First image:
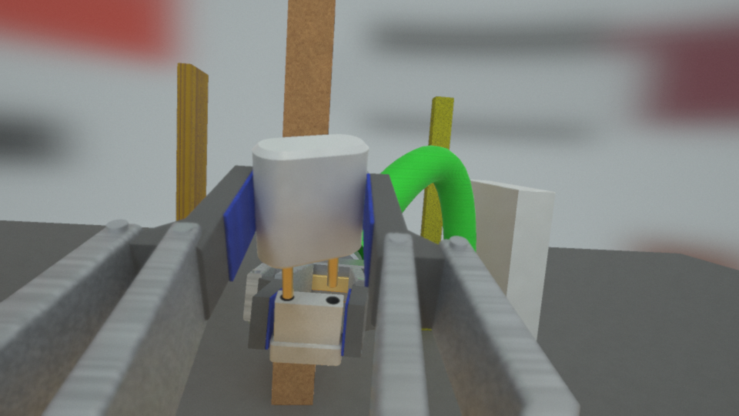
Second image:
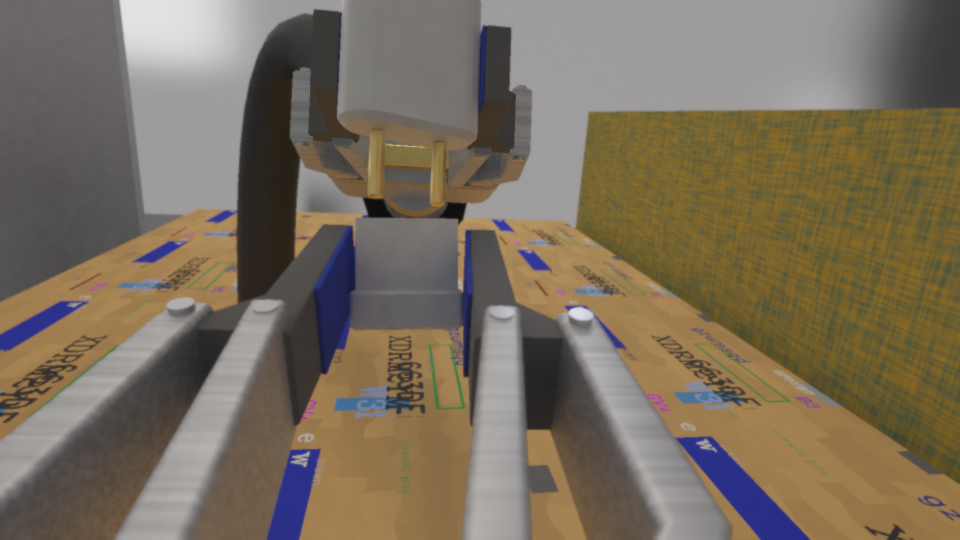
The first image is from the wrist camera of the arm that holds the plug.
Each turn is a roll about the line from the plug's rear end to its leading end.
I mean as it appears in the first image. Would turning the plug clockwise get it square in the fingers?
Yes
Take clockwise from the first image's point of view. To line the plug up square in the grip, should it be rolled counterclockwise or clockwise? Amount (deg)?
25 degrees clockwise
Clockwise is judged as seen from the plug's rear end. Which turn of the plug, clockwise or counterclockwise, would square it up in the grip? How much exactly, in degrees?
25 degrees clockwise
